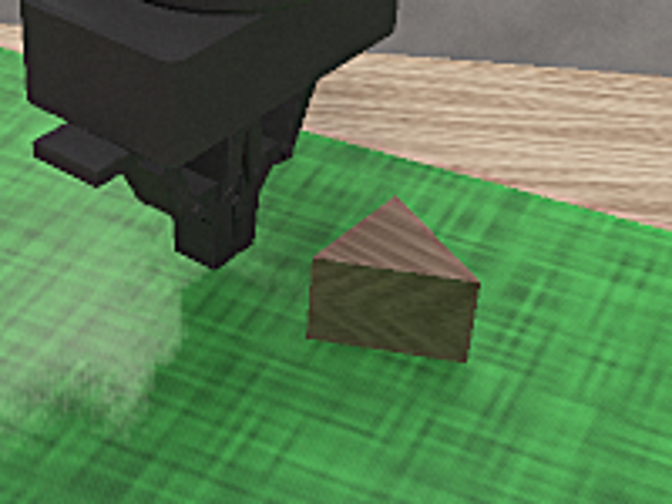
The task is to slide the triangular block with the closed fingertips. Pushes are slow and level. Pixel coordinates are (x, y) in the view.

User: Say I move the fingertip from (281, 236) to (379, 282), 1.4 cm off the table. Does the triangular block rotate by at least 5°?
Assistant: No
